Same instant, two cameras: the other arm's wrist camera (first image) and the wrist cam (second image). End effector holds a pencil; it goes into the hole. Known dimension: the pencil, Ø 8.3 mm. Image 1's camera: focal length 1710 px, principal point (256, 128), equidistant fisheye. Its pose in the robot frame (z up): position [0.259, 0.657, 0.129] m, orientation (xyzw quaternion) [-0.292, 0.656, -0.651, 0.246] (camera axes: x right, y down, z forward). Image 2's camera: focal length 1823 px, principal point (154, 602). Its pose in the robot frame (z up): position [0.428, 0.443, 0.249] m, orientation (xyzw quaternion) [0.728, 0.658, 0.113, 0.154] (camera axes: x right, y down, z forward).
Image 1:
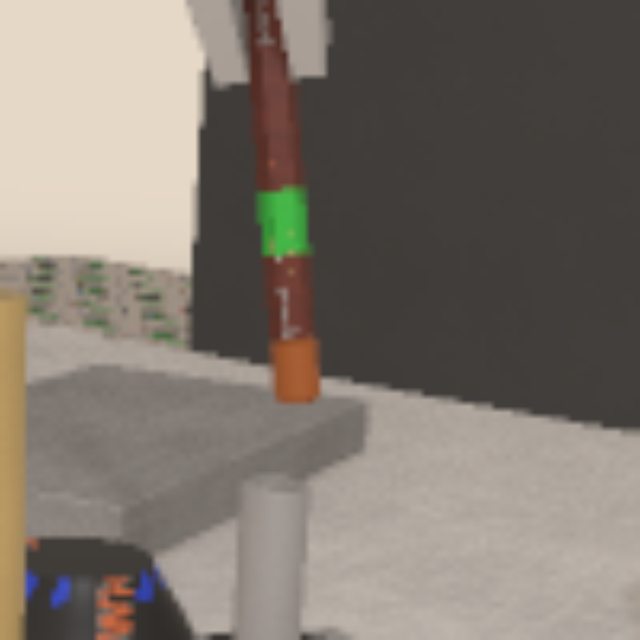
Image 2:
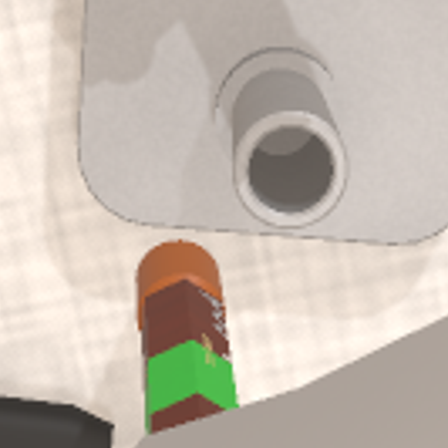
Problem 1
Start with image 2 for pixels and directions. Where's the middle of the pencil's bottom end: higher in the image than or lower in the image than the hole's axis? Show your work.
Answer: Leading end at (177, 277), hole at (290, 171)
Gap along the axis ≈ 12.0 mm
Pushed straight in, it lands at (180, 253)
Its miss has a component of 82.8 px down in the image
Scale that way ≈ 9.75 px/mm
Offset = 82.8 / 9.75 = 8.5 mm
Final answer: lower
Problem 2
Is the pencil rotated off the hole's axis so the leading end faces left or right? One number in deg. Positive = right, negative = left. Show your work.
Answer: Leading end at (177, 277)
30 mm back along its center line: (189, 399)
If it were straight, that would be at (167, 352)
The difference has a component of 21.8 px right
At about 11.97 px/mm, that's 21.8 / 11.97 = 1.8 mm
Its back end leans asin(1.8 / 30) = 3° that way, so its leading end points left
Final answer: -3
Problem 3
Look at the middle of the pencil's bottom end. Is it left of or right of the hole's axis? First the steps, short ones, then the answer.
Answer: Leading end at (177, 277), hole at (290, 171)
Gap along the axis ≈ 12.0 mm
Pushed straight in, it lands at (180, 253)
Its miss has a component of 108.7 px left
Scale that way ≈ 9.68 px/mm
Offset = 108.7 / 9.68 = 11.2 mm
Final answer: left
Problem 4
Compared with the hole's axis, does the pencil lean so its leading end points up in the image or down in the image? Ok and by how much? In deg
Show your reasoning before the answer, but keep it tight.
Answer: Leading end at (177, 277)
30 mm back along its center line: (189, 399)
If it were straight, that would be at (167, 352)
The difference has a component of 48.7 px down in the image
At about 11.67 px/mm, that's 48.7 / 11.67 = 4.2 mm
Its back end leans asin(4.2 / 30) = 8° that way, so its leading end points up in the image
Final answer: 8° up
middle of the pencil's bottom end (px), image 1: (297, 402)
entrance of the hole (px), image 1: (275, 483)
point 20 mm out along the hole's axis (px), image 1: (282, 370)
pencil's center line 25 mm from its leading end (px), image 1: (287, 263)
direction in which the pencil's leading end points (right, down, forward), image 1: [0.08, 1.00, -0.04]
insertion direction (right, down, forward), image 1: [-0.06, 1.00, 0.03]
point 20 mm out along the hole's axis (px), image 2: (297, 204)
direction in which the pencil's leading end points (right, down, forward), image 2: [-0.02, -0.50, 0.87]
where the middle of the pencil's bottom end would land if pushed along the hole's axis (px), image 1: (293, 467)
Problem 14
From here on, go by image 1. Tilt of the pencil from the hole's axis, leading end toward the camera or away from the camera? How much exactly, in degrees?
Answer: 4° toward
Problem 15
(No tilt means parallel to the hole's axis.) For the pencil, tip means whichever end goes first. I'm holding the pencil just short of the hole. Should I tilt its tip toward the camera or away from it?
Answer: Away from the camera.
